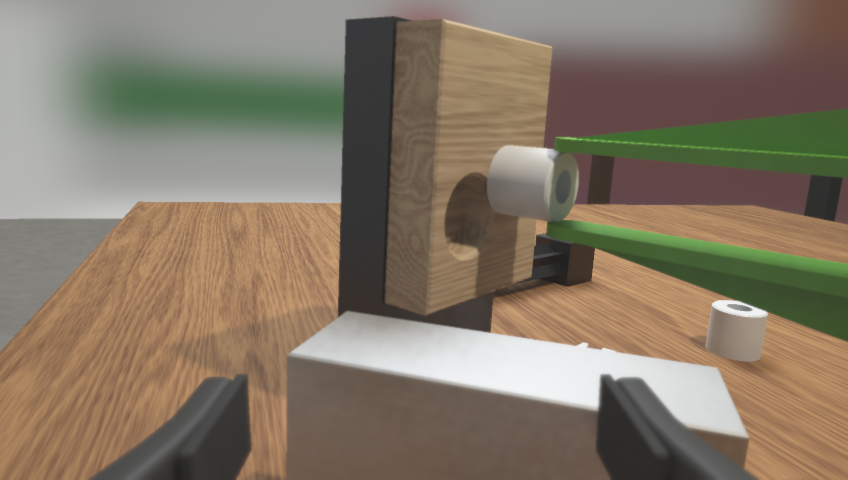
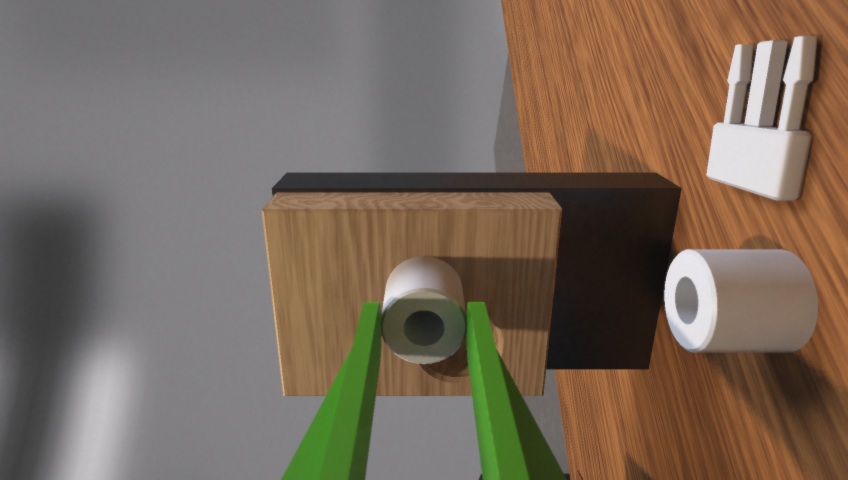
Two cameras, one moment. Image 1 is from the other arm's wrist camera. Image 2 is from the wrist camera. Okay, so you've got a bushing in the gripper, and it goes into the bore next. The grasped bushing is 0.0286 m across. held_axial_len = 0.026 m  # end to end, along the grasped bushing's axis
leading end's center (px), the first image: (505, 179)
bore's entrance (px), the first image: (471, 216)
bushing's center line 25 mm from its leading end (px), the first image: (560, 186)
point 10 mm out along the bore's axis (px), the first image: (492, 220)
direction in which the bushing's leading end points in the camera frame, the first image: [-0.78, -0.16, 0.61]
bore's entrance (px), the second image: (458, 345)
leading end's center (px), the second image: (424, 291)
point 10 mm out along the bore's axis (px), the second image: (460, 360)
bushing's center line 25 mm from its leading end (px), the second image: (424, 326)
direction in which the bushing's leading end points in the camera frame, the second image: [0.00, -0.36, 0.93]
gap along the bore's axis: 0.1 mm
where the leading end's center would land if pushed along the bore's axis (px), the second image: (424, 291)
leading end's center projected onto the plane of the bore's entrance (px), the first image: (505, 179)

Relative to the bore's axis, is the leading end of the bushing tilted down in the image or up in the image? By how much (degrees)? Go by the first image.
0°

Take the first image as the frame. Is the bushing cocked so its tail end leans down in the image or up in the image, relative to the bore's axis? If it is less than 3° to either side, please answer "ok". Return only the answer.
ok

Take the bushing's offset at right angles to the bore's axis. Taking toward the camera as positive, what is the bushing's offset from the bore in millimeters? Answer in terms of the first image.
-21.2 mm

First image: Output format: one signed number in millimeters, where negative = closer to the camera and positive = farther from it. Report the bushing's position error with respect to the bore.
21.2

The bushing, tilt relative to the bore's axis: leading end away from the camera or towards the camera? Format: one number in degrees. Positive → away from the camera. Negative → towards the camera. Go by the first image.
0

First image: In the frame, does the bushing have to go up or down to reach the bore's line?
It has to go down in the frame.

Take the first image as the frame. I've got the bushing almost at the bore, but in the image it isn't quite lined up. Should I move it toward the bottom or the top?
bottom

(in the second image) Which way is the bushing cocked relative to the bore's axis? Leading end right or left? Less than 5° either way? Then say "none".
none

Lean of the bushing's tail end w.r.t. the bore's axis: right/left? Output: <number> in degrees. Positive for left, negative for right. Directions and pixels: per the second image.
0
